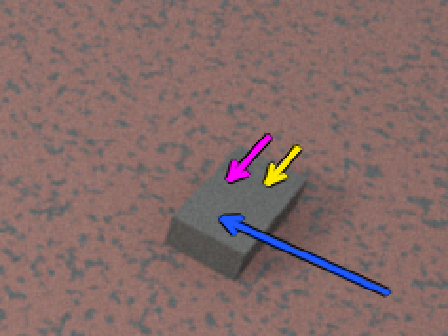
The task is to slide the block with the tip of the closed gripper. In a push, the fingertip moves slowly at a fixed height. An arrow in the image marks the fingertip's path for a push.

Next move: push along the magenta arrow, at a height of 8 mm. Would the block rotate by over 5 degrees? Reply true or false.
true
